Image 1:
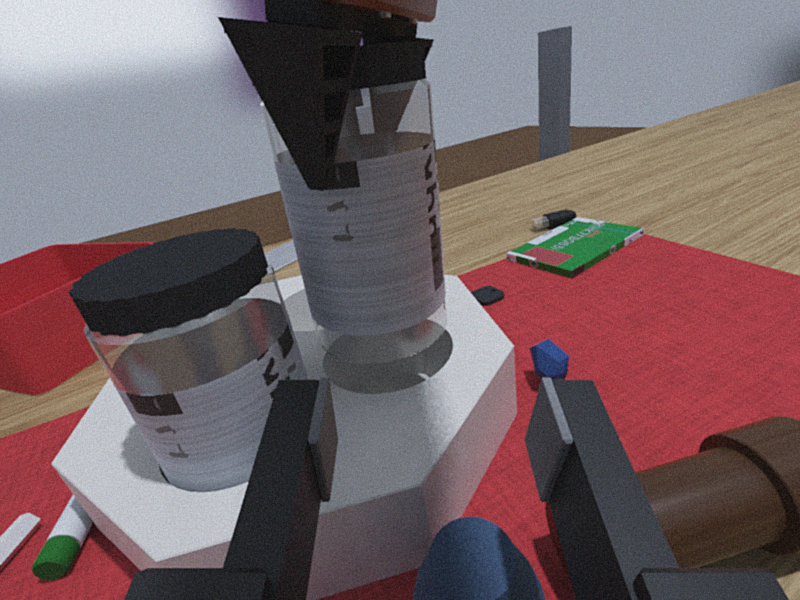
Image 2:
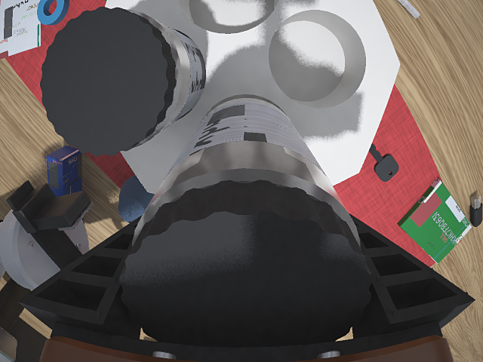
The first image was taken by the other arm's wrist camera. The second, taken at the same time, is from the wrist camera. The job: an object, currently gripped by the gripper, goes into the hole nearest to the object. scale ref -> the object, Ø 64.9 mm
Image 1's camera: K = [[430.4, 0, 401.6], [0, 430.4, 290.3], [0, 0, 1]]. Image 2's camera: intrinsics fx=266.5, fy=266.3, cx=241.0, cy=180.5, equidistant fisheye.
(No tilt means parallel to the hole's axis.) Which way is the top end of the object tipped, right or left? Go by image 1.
It's tipped right.
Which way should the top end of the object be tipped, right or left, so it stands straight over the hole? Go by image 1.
It should be tipped left.
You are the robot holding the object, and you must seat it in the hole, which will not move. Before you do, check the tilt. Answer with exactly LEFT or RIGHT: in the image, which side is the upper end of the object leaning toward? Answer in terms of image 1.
RIGHT
